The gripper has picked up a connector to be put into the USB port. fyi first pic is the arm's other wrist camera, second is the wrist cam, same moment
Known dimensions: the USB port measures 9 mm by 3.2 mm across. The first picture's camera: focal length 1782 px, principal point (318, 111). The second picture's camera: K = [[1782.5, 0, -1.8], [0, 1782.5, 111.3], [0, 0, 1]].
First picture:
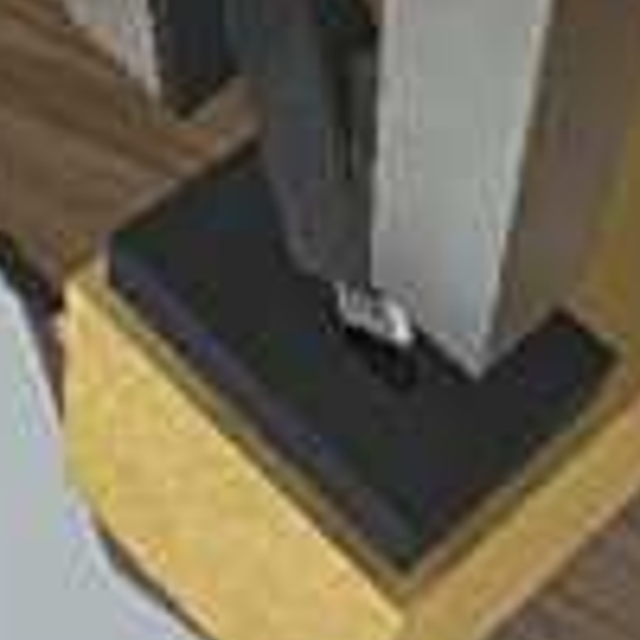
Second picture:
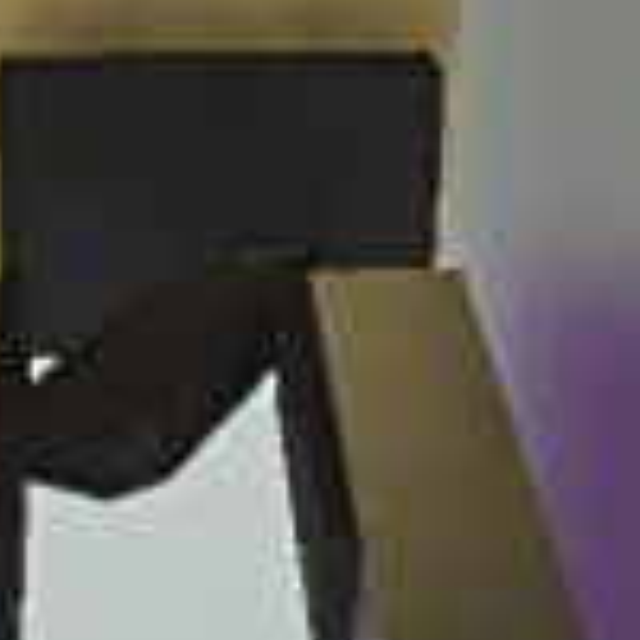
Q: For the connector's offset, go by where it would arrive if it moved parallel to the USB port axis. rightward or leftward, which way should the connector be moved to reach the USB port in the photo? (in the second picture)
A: rightward

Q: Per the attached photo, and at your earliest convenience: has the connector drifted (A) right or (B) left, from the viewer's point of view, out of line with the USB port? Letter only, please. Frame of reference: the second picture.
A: B

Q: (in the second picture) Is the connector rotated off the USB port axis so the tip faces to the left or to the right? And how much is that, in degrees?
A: right, 27 degrees

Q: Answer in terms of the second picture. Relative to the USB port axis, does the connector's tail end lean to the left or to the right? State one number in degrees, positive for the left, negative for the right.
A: 27
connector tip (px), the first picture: (379, 325)
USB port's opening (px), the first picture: (380, 354)
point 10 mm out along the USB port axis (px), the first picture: (397, 295)
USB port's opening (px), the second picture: (276, 254)
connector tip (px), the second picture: (270, 271)
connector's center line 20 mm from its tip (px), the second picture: (176, 358)
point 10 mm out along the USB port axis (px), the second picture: (287, 298)
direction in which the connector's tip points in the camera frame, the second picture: [0.51, -0.29, 0.81]
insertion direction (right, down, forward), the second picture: [0.05, -0.31, 0.95]
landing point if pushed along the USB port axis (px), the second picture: (266, 254)
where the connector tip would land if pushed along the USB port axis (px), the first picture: (373, 347)
